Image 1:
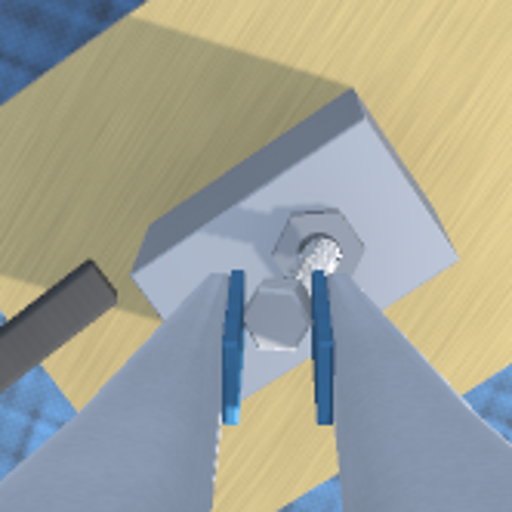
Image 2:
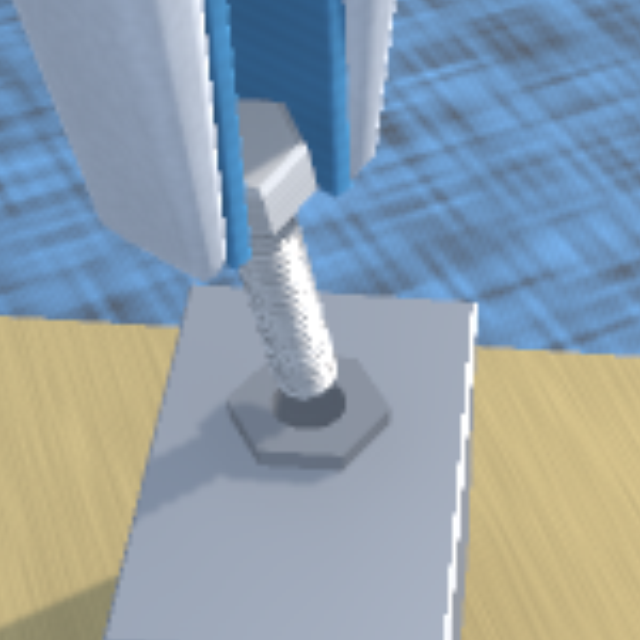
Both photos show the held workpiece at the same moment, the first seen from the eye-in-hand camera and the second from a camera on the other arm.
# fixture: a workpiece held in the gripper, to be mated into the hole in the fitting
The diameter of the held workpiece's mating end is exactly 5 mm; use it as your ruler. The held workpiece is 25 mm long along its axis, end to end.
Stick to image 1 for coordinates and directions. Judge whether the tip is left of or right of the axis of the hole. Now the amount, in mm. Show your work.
Tip at (323, 254), hole at (318, 253)
Gap along the axis ≈ 2.4 mm
Pushed straight in, it lands at (322, 249)
Its miss has a component of 4.1 px right
Scale that way ≈ 7.28 px/mm
Offset = 4.1 / 7.28 = 0.6 mm
Final answer: Right, 0.6 mm

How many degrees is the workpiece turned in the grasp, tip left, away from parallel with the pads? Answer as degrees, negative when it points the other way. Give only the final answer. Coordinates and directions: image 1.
-15

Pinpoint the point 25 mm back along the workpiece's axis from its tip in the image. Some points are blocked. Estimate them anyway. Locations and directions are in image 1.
(274, 320)

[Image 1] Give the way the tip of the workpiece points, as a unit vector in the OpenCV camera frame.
[0.27, -0.29, 0.92]

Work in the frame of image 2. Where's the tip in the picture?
(306, 373)

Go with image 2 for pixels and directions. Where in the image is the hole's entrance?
(308, 403)

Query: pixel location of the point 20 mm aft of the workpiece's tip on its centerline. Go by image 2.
(253, 196)

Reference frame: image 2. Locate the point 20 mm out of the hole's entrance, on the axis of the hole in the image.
(293, 182)

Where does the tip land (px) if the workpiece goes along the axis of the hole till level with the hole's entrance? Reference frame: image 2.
(307, 396)
